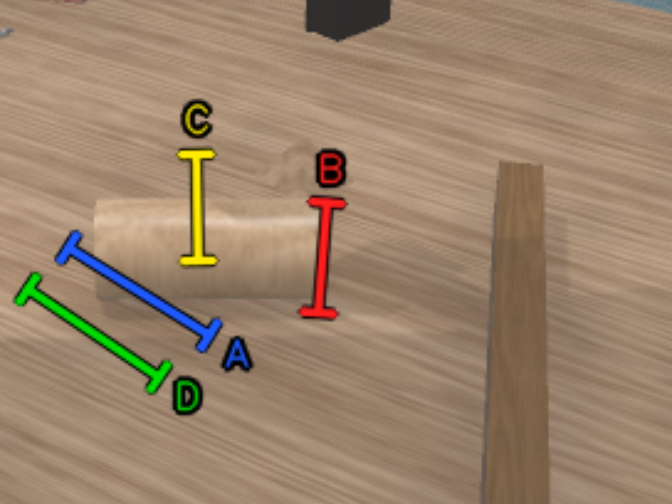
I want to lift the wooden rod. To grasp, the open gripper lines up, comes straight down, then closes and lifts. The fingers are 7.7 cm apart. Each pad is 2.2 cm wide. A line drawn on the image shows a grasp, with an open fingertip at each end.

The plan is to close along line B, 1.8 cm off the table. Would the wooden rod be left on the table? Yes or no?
No
